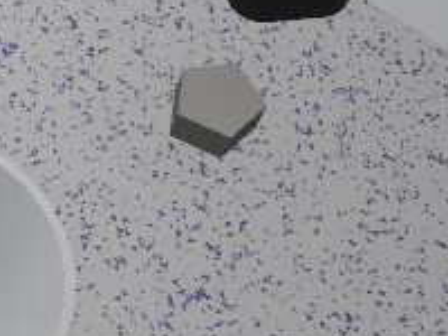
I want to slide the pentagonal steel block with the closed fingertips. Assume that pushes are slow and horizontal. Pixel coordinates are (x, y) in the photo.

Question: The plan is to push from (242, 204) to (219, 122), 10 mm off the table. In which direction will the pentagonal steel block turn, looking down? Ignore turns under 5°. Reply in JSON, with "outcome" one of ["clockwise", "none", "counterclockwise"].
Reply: {"outcome": "none"}
